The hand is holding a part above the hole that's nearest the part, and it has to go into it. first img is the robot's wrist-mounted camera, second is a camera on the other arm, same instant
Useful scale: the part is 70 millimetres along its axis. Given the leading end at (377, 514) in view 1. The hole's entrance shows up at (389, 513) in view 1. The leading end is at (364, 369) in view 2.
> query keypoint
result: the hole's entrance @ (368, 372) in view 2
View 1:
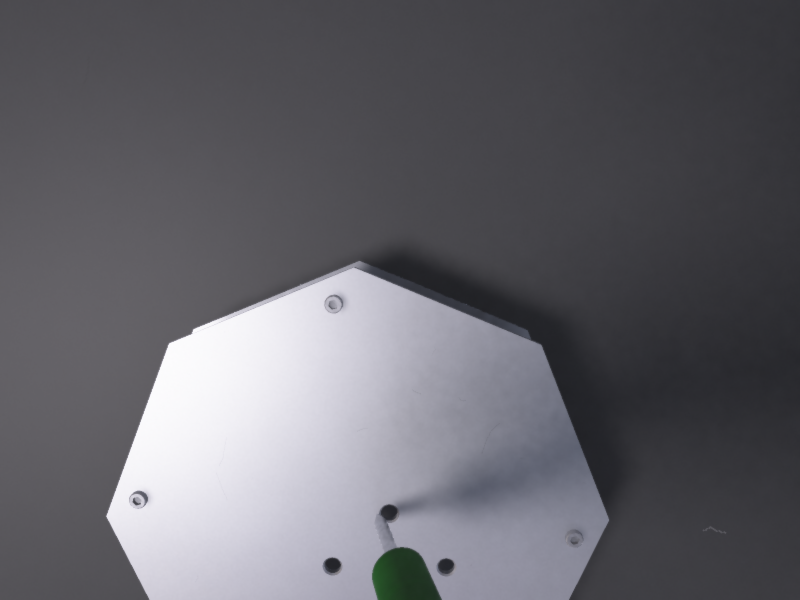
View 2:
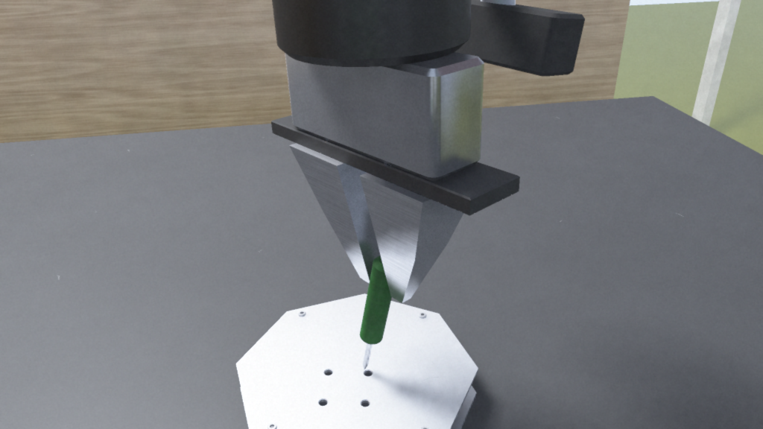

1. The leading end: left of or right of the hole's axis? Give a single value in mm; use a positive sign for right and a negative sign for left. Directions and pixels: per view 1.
-2.7
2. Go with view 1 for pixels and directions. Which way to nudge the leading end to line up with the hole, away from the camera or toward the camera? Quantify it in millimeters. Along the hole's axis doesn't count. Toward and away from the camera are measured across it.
toward, 0.3 mm
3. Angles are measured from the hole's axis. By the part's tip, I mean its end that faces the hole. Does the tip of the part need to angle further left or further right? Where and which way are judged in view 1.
Further right
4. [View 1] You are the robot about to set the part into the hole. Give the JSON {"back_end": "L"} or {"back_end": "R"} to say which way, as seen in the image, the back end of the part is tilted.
{"back_end": "R"}
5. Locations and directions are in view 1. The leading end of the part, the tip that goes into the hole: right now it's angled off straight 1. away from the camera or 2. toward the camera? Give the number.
1
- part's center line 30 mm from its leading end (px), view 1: (405, 590)
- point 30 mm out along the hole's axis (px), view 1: (384, 595)
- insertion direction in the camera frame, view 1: [0.01, -0.15, 0.99]
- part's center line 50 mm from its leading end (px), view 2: (379, 294)
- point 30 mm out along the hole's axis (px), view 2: (366, 322)
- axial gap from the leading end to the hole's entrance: 0.2 mm
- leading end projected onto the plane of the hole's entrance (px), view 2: (364, 370)
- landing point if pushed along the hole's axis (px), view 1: (377, 513)
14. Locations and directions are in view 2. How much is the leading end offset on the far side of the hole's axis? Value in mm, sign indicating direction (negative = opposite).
2.1
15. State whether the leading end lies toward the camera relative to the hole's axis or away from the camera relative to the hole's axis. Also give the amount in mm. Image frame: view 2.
away, 2.1 mm
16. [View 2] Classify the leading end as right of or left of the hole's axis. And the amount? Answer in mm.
left, 1.8 mm
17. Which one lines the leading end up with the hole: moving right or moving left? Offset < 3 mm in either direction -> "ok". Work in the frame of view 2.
ok
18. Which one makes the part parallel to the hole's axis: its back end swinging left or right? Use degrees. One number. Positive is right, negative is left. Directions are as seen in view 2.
-9.2
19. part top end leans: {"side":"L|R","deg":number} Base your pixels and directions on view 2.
{"side":"R","deg":9.2}
